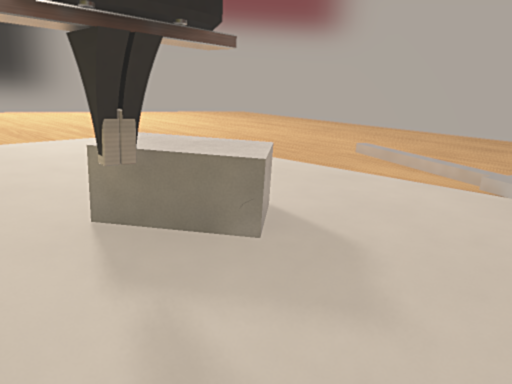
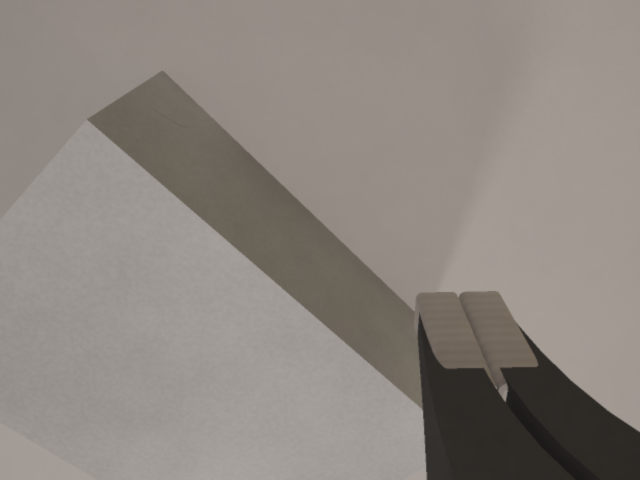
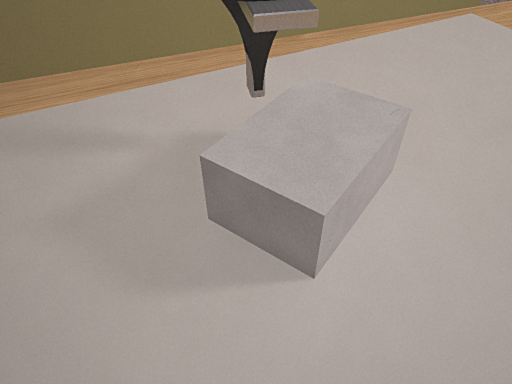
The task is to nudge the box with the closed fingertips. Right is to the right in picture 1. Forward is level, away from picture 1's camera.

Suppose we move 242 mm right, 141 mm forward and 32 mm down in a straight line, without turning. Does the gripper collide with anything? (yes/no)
yes
